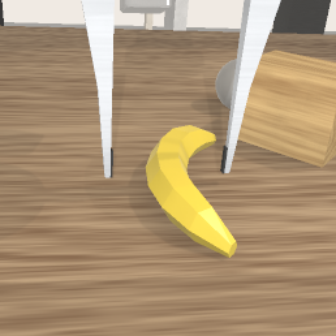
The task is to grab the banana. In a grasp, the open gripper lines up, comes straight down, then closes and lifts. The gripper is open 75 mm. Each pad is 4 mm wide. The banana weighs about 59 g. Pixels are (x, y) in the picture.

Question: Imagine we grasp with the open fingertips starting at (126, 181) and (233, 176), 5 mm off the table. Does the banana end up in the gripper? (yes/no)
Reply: yes
